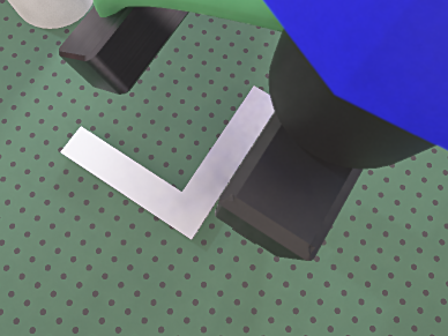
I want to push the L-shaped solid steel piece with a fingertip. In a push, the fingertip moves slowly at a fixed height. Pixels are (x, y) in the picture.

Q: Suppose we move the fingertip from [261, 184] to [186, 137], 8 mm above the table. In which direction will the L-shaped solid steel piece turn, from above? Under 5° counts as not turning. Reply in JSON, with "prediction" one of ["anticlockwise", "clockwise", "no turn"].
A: {"prediction": "anticlockwise"}
